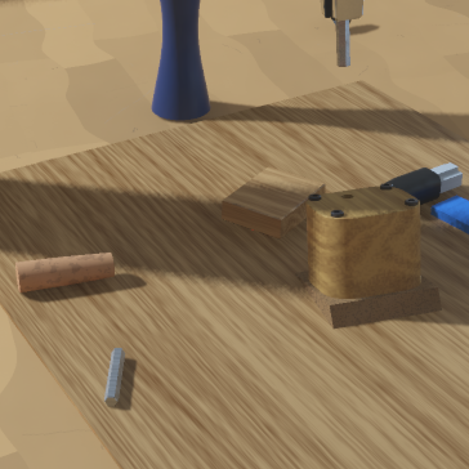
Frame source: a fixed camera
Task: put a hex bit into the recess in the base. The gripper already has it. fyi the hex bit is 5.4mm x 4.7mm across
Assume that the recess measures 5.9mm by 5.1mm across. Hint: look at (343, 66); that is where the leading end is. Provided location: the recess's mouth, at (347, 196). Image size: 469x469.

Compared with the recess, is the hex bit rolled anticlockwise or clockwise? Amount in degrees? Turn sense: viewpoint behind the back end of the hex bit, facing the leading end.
Hard to tell from this view: somewhere between 19 deg clockwise and 26 deg anticlockwise. I'd look again from closer, or from another side.
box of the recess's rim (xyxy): [340, 194, 354, 198]
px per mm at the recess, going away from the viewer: 0.7
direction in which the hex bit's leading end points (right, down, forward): [0.09, 0.96, 0.28]
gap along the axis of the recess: 56.1 mm
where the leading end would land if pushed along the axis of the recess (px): (347, 196)
